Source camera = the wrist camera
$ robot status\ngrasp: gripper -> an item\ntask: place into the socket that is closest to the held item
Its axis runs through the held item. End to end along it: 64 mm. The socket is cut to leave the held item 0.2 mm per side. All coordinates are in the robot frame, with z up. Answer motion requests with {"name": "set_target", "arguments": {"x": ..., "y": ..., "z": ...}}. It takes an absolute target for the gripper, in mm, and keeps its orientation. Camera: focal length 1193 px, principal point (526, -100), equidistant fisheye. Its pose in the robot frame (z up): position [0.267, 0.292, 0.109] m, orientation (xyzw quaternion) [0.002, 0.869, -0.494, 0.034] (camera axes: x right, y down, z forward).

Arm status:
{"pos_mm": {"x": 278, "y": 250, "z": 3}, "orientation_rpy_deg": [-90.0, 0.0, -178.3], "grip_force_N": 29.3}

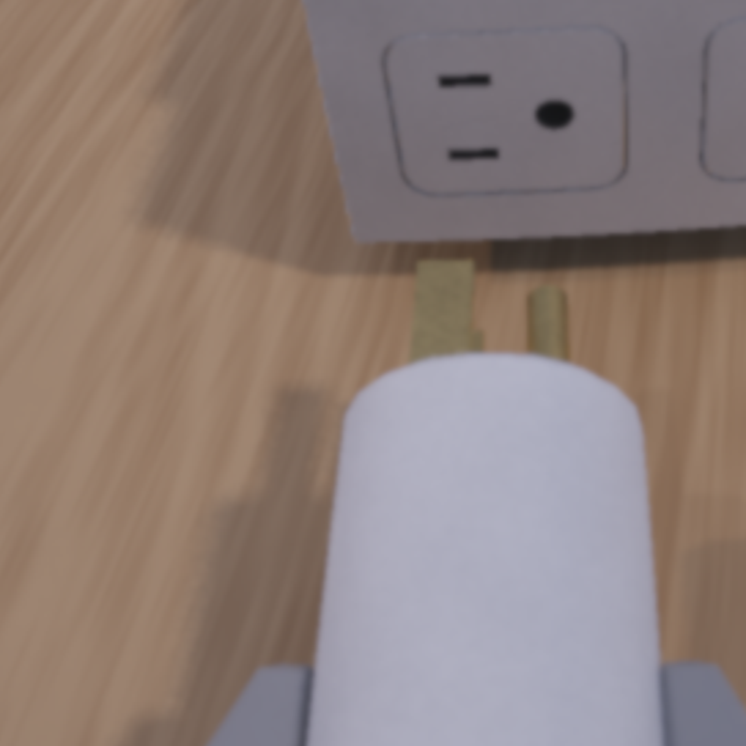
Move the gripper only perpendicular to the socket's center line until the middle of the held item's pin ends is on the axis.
{"name": "set_target", "arguments": {"x": 276, "y": 250, "z": 8}}
